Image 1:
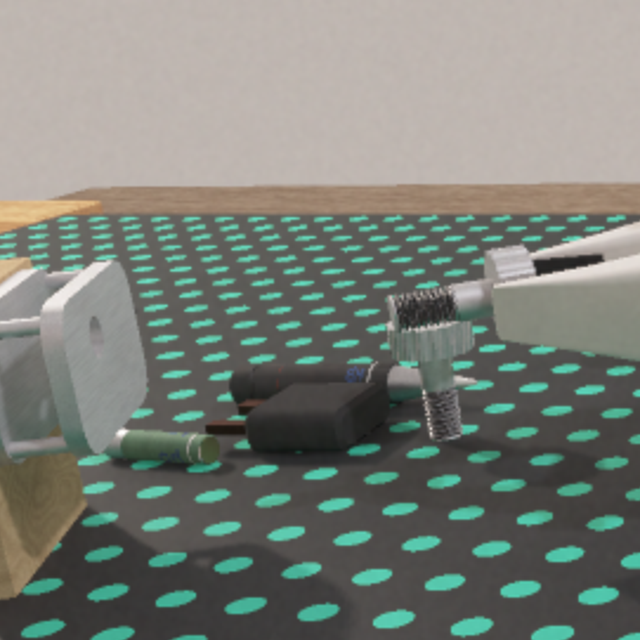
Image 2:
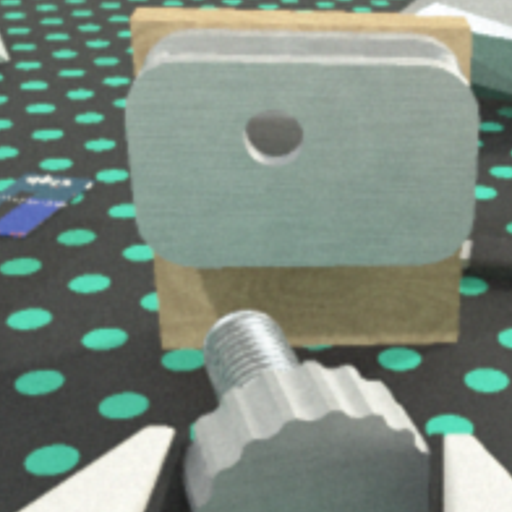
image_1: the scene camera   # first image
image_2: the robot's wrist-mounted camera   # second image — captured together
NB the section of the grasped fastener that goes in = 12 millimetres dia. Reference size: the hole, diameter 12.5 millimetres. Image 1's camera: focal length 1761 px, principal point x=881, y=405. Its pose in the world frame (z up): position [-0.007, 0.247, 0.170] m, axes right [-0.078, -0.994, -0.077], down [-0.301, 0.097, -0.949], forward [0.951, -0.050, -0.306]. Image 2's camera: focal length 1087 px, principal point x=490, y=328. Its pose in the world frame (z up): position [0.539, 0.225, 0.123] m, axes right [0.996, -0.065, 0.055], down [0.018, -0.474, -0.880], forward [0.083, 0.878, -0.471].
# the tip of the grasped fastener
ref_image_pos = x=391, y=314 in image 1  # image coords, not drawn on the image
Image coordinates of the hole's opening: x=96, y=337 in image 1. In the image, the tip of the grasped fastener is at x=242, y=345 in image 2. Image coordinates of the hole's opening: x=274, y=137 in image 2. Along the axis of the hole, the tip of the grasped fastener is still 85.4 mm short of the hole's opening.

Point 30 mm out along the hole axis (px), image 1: x=201, y=325
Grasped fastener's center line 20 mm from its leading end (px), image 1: x=458, y=303
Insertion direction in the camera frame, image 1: [-0.98, 0.12, -0.13]
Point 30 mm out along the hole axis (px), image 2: x=269, y=189
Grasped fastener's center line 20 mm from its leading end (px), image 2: x=275, y=417
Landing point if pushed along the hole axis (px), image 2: x=263, y=149
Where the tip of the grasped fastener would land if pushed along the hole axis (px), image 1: x=96, y=347
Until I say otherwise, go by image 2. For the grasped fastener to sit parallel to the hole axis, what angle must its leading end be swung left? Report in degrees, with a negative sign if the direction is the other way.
-14.7
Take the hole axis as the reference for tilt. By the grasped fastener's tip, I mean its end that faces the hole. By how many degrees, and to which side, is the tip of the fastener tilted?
14.7° to the left
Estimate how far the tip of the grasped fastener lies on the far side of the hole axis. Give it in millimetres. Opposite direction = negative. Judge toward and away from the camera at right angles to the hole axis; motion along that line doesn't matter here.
2.9
